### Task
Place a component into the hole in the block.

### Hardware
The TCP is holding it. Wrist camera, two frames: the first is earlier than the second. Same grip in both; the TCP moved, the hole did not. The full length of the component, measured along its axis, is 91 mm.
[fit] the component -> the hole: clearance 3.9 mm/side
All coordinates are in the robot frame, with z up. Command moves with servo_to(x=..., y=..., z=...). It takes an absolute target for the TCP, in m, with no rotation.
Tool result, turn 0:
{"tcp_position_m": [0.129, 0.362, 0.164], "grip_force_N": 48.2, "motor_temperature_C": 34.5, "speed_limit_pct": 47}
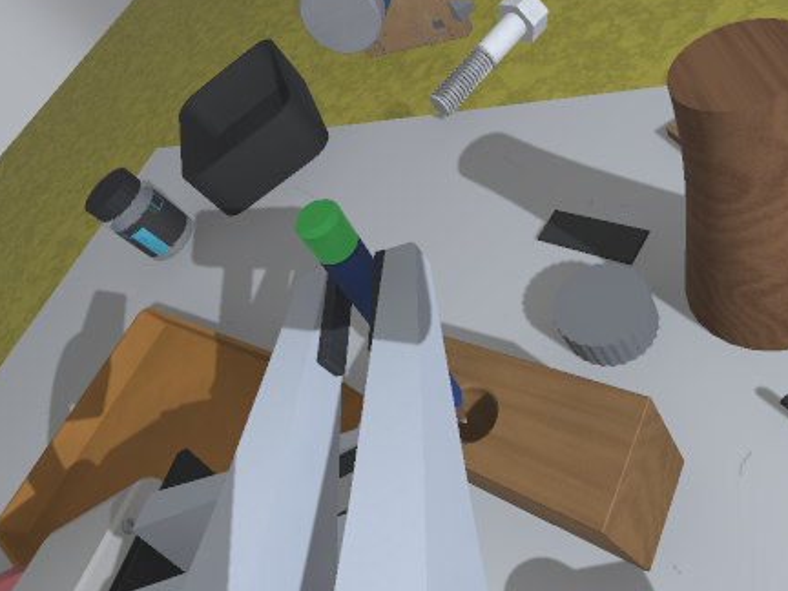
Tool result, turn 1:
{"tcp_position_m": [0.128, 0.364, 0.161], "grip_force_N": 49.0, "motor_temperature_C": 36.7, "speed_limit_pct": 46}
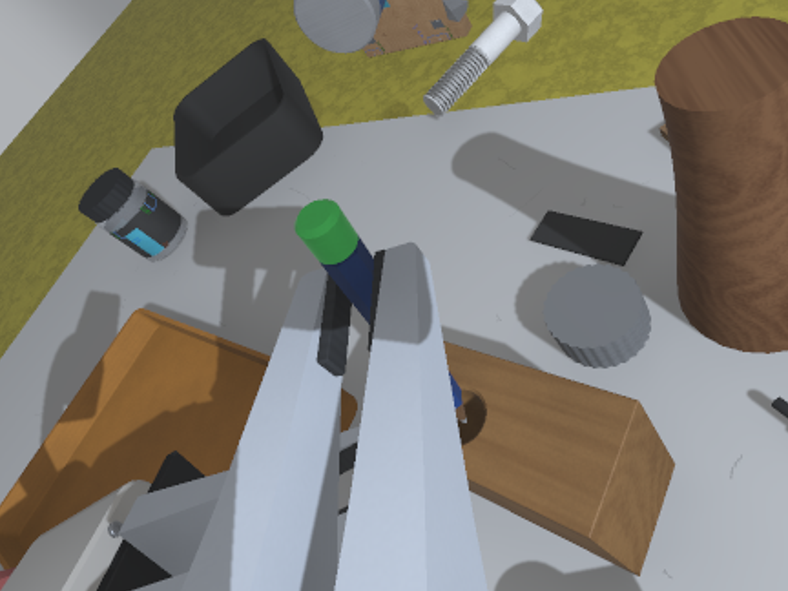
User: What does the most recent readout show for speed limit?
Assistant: 46%
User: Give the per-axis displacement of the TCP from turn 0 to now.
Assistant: [-0.001, 0.002, -0.003]
